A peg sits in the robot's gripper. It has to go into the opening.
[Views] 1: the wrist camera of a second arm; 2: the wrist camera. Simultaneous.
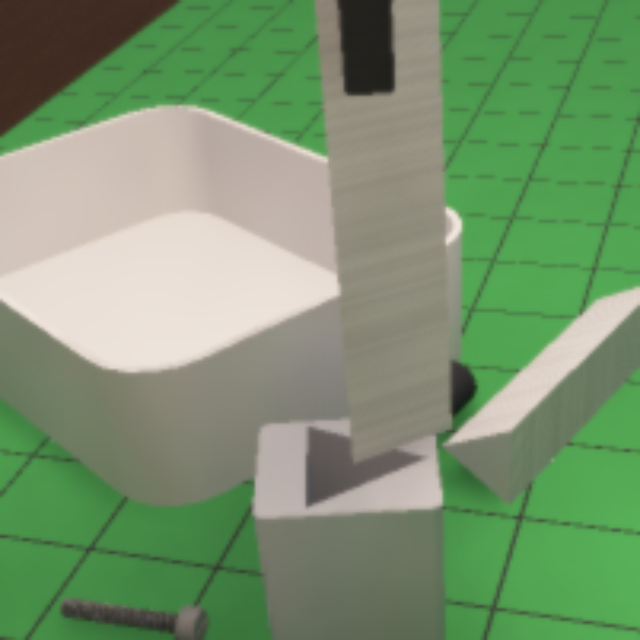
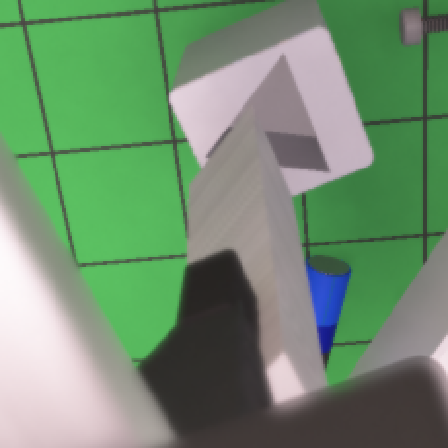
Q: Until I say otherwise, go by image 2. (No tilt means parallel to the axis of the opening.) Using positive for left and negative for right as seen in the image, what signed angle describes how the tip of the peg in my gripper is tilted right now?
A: 2.6°
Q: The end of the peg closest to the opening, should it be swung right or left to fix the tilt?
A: It should be swung right.
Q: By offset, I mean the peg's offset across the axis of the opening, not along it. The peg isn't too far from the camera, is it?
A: Yes, it is.
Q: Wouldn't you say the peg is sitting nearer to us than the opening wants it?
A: No
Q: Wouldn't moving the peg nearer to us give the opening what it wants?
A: Yes
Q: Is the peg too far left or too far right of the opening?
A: left
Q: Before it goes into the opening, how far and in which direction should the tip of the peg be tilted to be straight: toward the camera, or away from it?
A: 5.8° away from the camera
